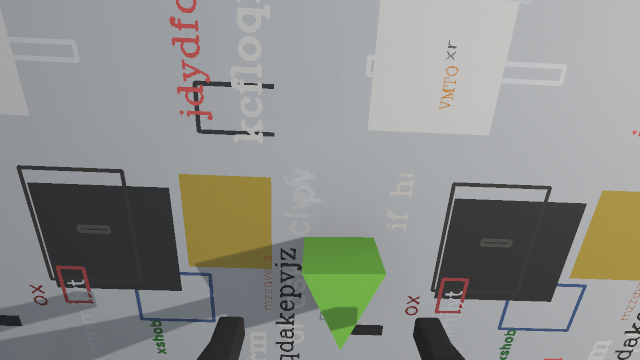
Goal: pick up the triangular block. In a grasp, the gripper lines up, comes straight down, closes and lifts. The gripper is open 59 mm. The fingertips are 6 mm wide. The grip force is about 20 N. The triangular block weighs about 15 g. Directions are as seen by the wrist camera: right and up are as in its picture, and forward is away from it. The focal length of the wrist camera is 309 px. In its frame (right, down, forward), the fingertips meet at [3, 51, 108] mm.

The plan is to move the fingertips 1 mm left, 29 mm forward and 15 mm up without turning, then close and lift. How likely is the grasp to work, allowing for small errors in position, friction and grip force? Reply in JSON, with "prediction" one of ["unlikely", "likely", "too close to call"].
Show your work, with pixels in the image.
Open fingertips: [259, 260] and [392, 261]
Their height above the table: 9 mm
Way in: clear.
The fingers overlap it by 19 mm from their tips.
Width at the pads: 29 mm
Once gripped, the pads press on it about 25° from head-on.
Weight: about 15 g
Center of mass: [340, 279], 6 mm horizontally from the middle of where it's gripped
The pads can hold that.
Answer: {"prediction": "likely"}
